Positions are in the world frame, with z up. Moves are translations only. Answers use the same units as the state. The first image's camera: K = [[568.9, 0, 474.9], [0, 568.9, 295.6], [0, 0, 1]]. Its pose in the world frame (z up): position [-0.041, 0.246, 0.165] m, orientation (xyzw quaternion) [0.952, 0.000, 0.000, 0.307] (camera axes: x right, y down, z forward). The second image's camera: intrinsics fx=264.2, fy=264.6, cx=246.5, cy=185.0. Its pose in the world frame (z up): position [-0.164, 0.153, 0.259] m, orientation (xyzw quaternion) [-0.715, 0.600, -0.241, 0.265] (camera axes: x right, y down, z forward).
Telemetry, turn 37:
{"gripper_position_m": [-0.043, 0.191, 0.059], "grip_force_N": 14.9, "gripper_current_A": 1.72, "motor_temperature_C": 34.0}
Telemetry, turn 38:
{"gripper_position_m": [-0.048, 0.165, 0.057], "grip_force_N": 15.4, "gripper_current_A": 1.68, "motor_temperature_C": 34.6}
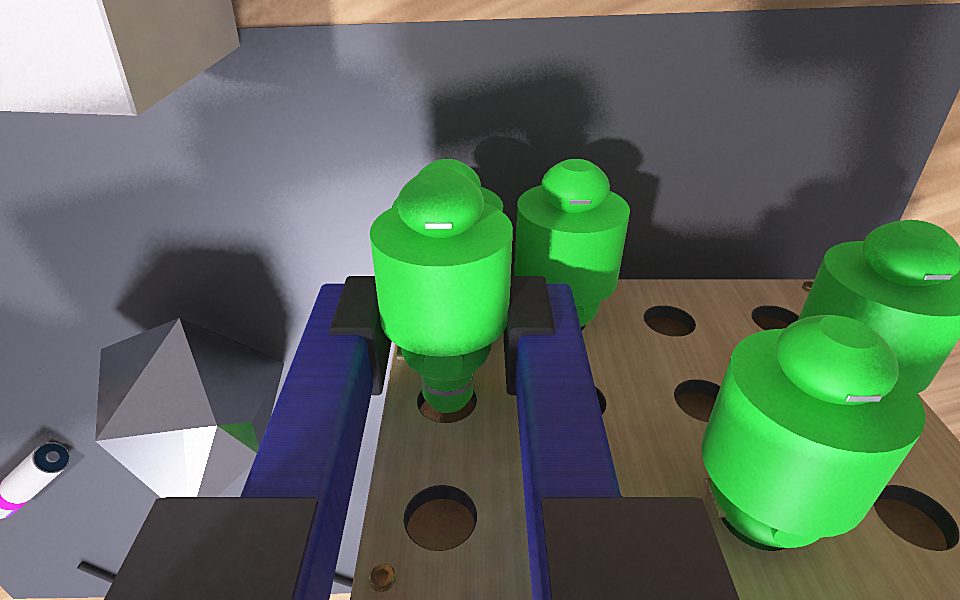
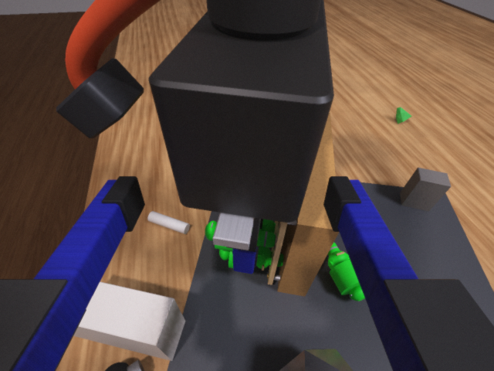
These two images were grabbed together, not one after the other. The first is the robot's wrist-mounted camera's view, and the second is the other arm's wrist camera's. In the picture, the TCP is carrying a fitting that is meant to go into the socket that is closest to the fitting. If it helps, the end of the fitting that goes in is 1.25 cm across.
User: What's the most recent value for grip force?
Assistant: 15.4 N

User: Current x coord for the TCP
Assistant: -0.048 m

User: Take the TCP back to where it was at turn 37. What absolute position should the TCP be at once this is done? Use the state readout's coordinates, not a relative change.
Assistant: [-0.043, 0.191, 0.059]
